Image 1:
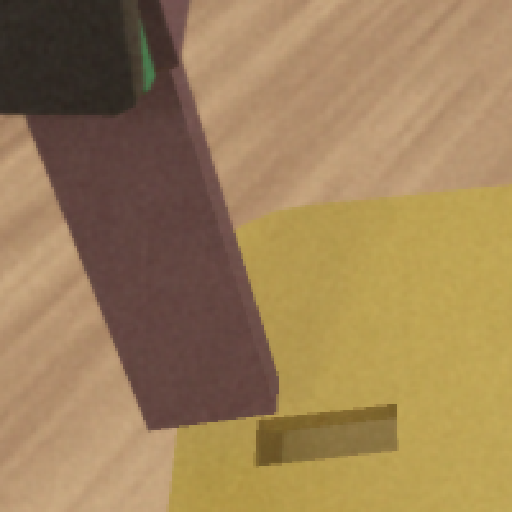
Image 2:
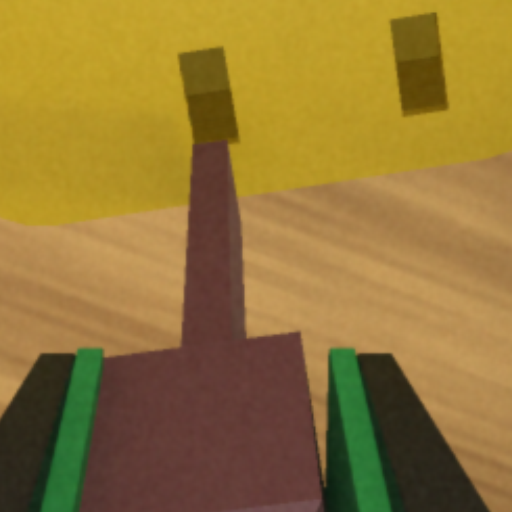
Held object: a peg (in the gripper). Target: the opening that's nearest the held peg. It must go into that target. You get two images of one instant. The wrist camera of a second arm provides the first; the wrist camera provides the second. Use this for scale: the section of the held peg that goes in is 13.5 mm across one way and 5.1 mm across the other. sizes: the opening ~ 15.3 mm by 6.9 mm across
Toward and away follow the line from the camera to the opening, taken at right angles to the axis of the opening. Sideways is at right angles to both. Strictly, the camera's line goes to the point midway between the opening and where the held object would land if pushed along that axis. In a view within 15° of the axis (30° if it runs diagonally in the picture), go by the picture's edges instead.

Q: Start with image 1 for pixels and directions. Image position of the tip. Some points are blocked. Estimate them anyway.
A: [216, 410]
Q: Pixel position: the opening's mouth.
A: [326, 434]
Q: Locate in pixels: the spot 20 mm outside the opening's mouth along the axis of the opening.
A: [298, 302]
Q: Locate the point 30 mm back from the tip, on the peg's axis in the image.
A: [141, 194]
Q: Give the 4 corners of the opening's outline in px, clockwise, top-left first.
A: [257, 419], [396, 404], [397, 450], [254, 467]
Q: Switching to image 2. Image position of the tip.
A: [217, 181]
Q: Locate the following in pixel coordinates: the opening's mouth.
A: [208, 98]
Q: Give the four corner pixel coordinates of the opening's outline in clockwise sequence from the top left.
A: [177, 53], [223, 46], [240, 142], [194, 149]
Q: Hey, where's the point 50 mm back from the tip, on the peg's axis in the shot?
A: [216, 428]
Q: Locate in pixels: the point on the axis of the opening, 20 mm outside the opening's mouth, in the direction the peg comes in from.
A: [207, 153]
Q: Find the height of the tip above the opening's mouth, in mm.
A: 5.1 mm
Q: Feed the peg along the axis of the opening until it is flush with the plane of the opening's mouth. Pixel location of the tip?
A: [217, 166]
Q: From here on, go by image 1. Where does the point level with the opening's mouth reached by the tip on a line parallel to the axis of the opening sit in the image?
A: [225, 442]
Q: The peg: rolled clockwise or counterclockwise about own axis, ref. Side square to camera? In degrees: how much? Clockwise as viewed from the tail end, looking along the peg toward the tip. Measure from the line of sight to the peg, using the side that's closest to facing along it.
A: Clockwise, 17 degrees
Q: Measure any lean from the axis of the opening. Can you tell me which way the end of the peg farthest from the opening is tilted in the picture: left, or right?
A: Left
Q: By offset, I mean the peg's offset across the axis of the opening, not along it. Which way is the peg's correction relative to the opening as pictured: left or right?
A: Right
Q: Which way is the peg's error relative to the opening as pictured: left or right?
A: Left
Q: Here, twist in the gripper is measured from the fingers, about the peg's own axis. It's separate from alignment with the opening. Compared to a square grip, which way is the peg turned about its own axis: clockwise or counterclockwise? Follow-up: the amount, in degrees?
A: Counterclockwise, 9 degrees
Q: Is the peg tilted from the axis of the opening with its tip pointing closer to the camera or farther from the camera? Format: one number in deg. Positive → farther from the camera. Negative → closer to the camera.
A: -1
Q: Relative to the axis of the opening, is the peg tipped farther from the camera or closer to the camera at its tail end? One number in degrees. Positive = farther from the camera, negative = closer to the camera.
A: 1
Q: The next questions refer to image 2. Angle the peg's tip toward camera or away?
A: away
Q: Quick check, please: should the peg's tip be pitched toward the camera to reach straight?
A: No
